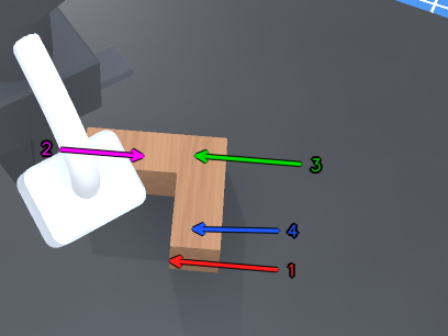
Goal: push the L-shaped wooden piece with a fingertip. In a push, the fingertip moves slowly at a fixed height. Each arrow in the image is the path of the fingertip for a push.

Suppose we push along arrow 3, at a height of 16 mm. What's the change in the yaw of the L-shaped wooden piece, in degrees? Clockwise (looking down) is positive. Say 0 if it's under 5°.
-23
